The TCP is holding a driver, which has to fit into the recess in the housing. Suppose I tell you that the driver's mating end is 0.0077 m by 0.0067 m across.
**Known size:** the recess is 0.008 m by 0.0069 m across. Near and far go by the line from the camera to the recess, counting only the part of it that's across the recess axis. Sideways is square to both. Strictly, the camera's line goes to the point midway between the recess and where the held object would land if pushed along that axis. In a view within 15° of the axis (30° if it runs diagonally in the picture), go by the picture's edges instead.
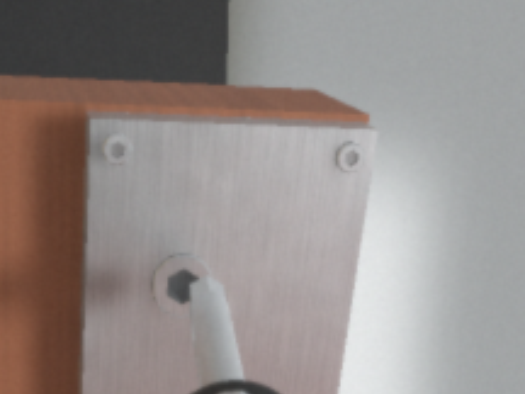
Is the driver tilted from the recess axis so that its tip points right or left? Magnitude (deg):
Right, 7°

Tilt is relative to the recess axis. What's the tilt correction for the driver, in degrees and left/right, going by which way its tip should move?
7° left

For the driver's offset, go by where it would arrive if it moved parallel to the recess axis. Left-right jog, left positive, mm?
3.4 mm

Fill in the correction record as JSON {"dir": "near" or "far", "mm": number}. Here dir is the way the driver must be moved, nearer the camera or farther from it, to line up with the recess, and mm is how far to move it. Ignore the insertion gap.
{"dir": "far", "mm": 1.0}

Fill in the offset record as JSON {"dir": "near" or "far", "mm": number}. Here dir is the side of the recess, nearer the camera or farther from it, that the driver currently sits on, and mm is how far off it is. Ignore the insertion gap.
{"dir": "near", "mm": 1.0}
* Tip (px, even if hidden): [205, 293]
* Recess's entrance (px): [183, 286]
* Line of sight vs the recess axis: 18°
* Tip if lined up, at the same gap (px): [193, 306]
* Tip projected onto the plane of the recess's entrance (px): [194, 274]
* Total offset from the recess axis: 3.5 mm
